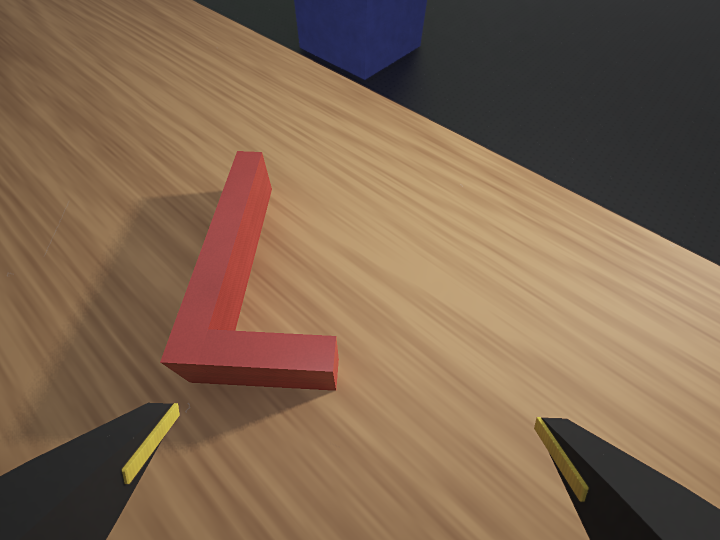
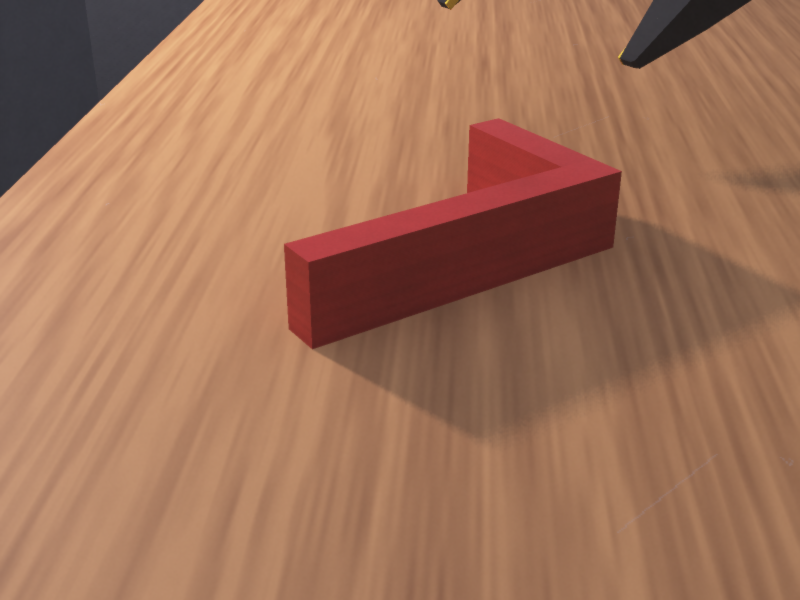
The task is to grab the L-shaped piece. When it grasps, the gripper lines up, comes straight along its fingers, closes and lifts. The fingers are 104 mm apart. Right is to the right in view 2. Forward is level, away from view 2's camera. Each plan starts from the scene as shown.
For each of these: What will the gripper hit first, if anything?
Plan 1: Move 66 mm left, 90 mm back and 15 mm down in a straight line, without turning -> Nothing
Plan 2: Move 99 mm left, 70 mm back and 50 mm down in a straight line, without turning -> The L-shaped piece
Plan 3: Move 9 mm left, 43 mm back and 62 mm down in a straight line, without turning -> The L-shaped piece
